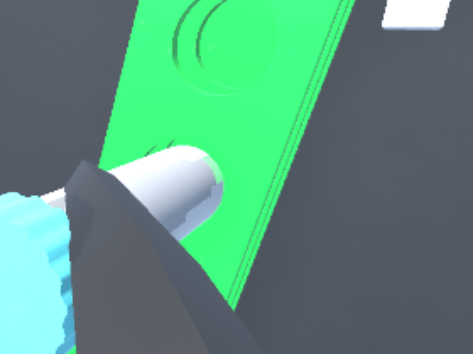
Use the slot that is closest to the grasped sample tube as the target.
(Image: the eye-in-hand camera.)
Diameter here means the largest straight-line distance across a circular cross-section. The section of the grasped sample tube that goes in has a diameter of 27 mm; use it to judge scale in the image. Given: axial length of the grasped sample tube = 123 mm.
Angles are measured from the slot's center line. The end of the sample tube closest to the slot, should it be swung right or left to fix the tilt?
It should be swung left.
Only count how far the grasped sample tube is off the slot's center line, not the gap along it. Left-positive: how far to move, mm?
1.4 mm
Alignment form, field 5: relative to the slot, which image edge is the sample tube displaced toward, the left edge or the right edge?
Right edge
